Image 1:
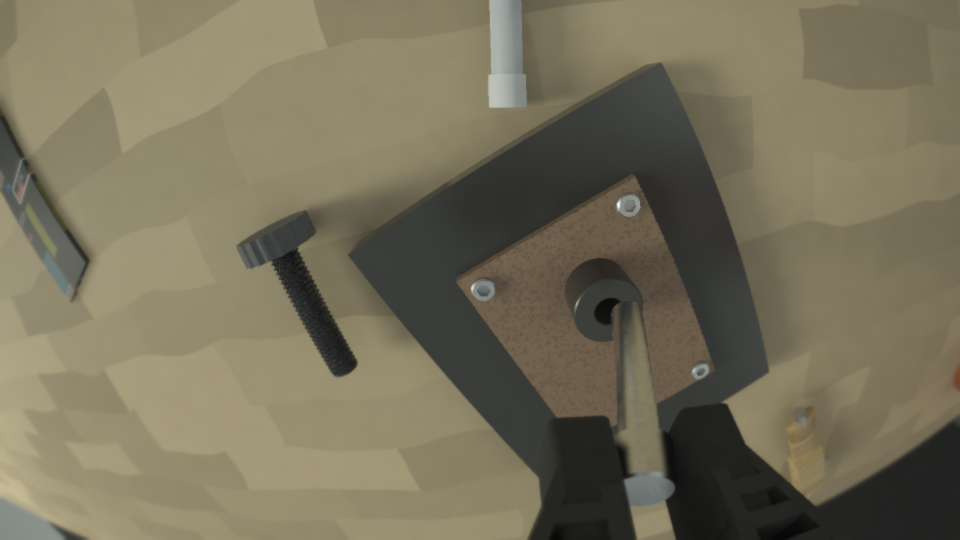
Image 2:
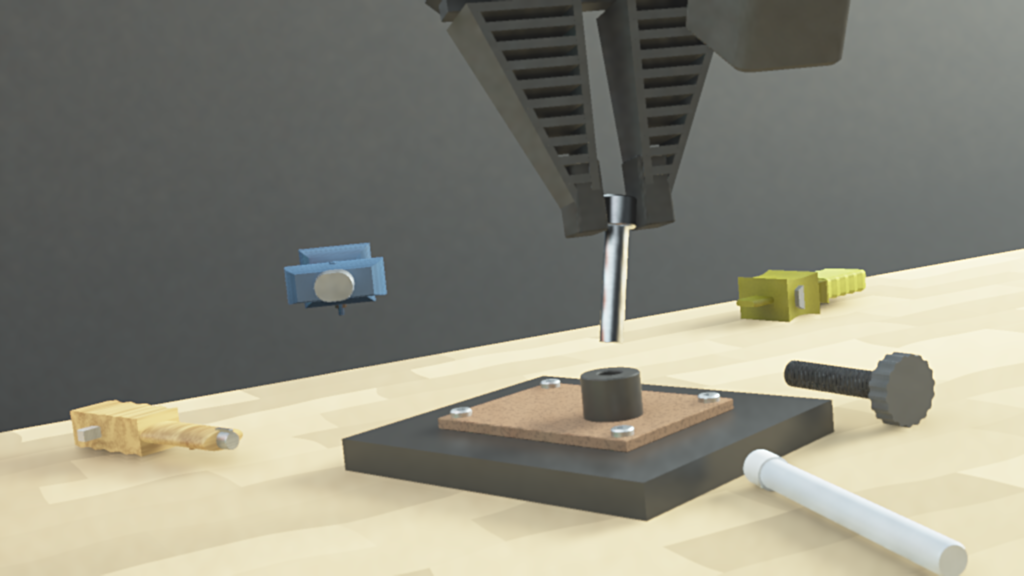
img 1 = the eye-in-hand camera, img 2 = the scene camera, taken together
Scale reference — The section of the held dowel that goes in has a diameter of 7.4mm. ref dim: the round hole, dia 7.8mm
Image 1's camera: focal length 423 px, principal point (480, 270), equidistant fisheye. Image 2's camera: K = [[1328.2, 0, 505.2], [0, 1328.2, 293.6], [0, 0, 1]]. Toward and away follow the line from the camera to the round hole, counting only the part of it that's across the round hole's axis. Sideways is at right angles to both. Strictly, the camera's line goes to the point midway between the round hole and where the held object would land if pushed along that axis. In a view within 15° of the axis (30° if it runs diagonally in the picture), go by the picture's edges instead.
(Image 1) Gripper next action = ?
Tilt the held dowel's back end 14.9 degrees to the right, pivoting on its tip. Move the held dowel 3 mm to the left and 4 mm further from the camera. Then slide it straight in.
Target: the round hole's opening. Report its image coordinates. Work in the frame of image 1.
(609, 312)
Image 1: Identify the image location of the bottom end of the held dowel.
(626, 313)
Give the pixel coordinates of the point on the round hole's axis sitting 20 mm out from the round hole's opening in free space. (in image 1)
(633, 356)
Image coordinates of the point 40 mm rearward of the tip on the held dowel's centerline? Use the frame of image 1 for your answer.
(640, 463)
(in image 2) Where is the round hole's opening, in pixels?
(609, 372)
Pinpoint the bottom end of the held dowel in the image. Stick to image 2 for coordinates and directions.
(611, 342)
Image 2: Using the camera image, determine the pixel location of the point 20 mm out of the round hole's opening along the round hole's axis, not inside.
(604, 310)
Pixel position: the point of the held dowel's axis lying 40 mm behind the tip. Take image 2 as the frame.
(617, 214)
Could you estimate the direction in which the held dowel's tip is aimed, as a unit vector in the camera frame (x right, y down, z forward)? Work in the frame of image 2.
[-0.06, 1.00, -0.08]
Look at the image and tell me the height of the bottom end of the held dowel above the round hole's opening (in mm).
10 mm
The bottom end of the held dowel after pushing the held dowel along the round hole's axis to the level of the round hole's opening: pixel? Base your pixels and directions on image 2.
(613, 375)
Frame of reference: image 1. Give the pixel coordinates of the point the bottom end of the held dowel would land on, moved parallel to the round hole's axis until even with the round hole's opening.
(614, 293)
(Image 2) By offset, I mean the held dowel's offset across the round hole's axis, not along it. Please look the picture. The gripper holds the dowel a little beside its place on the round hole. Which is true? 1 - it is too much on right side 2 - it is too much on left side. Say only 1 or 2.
1
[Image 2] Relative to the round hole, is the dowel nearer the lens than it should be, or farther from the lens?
Nearer
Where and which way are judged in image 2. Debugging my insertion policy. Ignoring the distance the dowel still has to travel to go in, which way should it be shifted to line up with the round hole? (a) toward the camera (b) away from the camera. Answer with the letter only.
b
